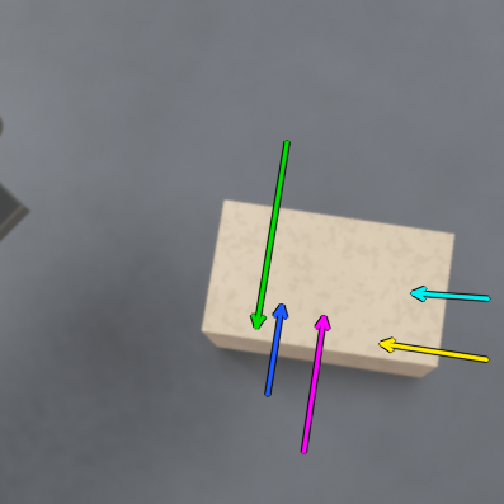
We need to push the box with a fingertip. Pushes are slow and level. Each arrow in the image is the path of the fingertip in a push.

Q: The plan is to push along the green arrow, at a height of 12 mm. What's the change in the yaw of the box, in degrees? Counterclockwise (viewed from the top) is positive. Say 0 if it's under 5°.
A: 48
